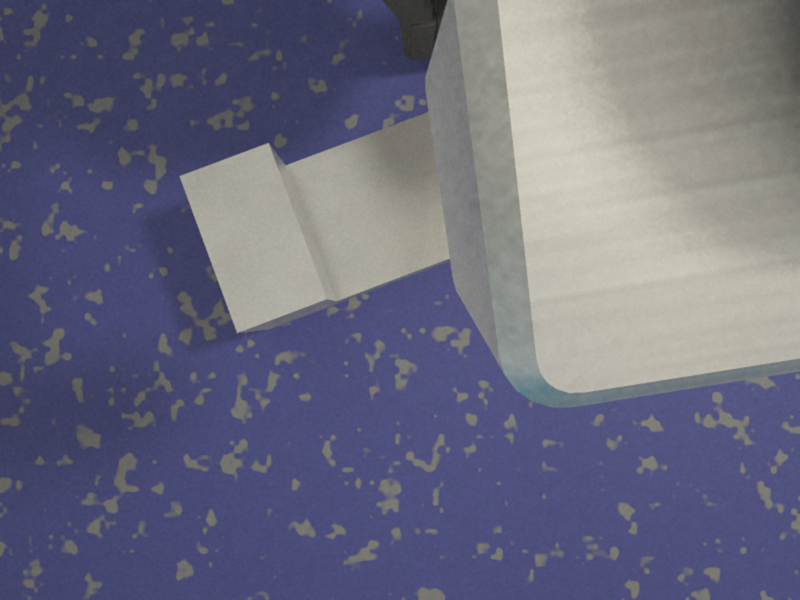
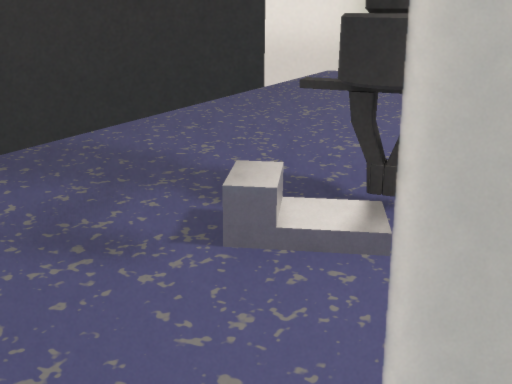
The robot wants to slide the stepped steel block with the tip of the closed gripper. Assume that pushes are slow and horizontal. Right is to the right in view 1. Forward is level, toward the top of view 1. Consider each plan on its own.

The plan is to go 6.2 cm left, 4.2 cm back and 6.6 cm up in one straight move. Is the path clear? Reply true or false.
true

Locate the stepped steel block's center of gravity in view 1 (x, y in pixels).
[324, 228]

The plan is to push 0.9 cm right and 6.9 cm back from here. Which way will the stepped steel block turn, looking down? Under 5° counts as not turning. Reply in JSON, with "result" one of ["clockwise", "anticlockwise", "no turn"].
{"result": "clockwise"}

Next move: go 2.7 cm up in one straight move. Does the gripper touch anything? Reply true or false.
false

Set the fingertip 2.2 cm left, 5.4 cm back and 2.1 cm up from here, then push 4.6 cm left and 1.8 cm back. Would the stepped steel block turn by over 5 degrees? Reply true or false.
true
